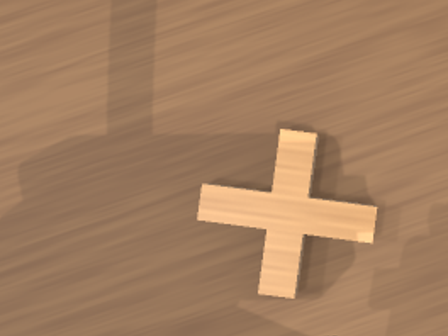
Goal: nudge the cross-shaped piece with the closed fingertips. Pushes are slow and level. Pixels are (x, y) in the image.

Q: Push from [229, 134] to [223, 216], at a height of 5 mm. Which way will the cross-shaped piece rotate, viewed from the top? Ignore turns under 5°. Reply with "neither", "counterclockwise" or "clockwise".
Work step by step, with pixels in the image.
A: In the image, it goes mostly down.
The center of mass is at [289, 212].
The push's line passes left of the center of mass.
Pushing down, left of the center of mass, turns it counterclockwise.
Answer: counterclockwise
